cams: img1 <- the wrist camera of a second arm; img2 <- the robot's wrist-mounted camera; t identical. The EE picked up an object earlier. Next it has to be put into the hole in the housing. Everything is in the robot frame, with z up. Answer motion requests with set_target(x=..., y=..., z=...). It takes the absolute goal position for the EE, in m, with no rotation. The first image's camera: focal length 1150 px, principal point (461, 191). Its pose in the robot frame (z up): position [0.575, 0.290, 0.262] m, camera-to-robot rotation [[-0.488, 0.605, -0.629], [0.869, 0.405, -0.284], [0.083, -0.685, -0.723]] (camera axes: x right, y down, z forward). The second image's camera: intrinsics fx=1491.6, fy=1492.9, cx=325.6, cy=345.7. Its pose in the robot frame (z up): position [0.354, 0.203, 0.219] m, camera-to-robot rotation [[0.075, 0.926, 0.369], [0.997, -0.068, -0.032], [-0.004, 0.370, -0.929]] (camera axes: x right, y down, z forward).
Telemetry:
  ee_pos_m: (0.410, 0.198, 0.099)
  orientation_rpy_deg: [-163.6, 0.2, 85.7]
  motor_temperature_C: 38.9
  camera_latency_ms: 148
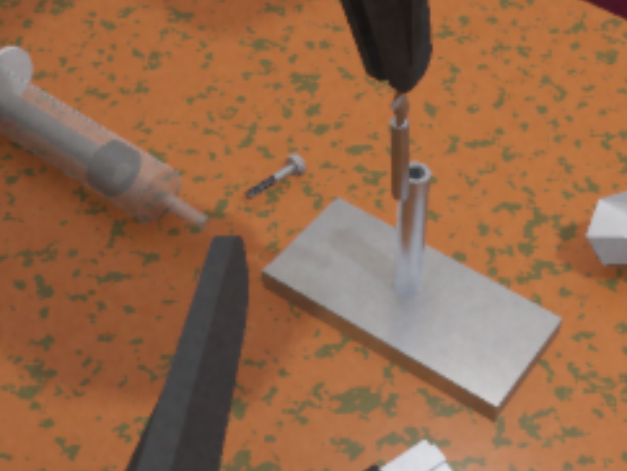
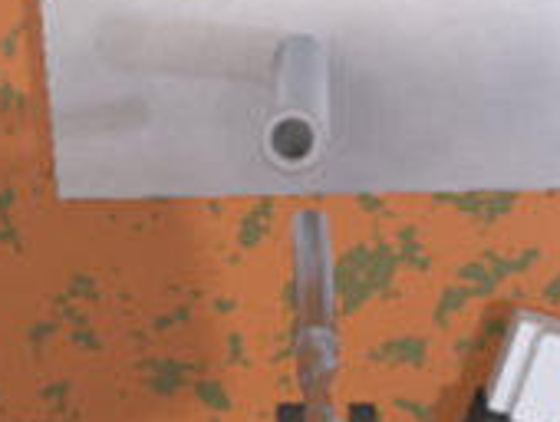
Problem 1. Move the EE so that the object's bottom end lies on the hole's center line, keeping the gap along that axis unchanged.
set_target(x=0.400, y=0.197, z=0.099)
